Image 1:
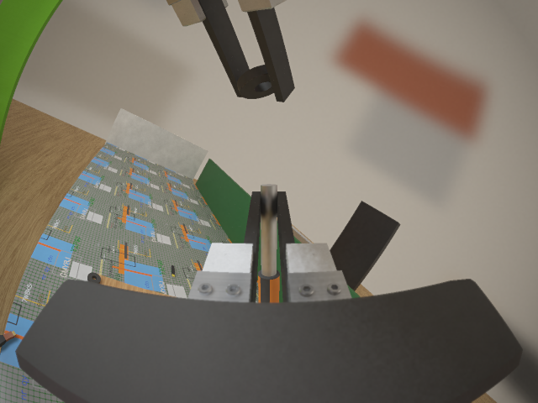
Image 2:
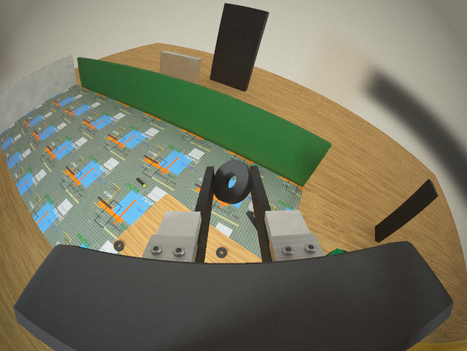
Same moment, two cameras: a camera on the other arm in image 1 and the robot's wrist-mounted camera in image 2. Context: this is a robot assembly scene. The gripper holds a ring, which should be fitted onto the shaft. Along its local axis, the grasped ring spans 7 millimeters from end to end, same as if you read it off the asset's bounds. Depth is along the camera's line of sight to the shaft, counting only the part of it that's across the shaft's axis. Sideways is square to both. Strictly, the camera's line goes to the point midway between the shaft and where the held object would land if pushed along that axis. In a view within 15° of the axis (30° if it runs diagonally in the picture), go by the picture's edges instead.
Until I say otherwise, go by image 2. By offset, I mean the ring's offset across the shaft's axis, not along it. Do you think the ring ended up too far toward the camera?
No
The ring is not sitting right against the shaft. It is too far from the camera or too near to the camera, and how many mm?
Too far from the camera, by 2.4 mm.
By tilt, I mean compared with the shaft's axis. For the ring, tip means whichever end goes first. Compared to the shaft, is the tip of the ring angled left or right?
Right.
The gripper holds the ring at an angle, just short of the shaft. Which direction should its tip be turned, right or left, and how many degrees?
Left, 20 degrees
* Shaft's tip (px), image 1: (268, 185)
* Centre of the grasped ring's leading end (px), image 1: (263, 87)
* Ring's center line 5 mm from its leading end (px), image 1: (260, 80)
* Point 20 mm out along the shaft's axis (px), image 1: (268, 151)
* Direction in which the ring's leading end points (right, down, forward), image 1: [0.32, 0.95, 0.02]
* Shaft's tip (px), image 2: (253, 206)
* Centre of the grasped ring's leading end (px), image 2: (235, 183)
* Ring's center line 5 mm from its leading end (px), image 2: (230, 181)
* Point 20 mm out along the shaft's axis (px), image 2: (250, 200)
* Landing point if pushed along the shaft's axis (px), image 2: (249, 206)
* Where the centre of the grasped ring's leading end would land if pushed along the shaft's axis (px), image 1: (263, 184)
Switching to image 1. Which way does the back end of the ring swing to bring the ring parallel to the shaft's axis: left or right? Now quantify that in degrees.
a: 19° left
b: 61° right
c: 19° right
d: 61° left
c
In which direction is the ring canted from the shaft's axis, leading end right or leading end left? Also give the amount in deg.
Right, 19°
